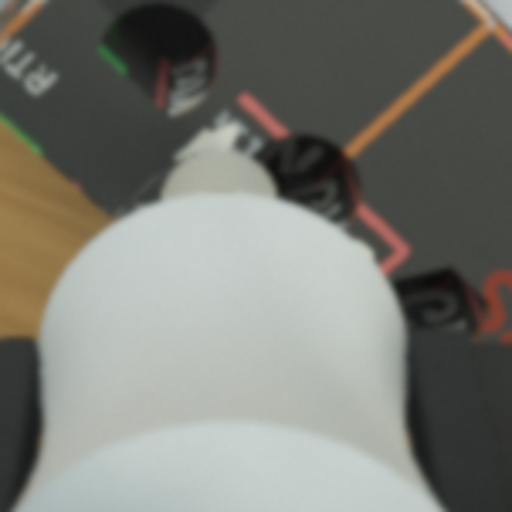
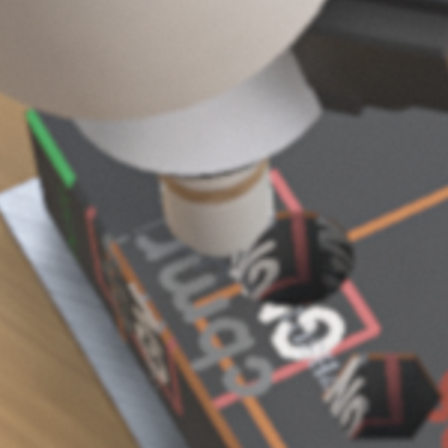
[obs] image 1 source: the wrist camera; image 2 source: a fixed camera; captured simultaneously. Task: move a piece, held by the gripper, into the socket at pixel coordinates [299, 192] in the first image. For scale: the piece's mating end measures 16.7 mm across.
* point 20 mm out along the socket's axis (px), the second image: (284, 179)
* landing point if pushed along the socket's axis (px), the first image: (218, 181)
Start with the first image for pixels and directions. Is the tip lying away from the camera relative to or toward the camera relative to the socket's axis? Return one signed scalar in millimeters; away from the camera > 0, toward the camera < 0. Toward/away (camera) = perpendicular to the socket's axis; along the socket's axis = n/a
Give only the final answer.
-3
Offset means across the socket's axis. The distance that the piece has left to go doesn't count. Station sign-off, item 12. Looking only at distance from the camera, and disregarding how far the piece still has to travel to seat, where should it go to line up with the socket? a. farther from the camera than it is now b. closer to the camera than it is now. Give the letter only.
a
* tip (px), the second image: (221, 224)
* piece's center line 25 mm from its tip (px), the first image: (220, 289)
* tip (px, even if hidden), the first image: (218, 190)
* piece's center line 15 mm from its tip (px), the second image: (213, 164)
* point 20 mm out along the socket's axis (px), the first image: (312, 267)
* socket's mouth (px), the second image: (293, 258)
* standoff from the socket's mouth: 3 mm
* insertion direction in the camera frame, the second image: [0.05, 0.65, 0.76]
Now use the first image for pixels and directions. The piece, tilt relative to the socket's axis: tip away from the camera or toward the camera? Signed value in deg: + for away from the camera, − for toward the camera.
0
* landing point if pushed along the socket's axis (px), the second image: (222, 234)
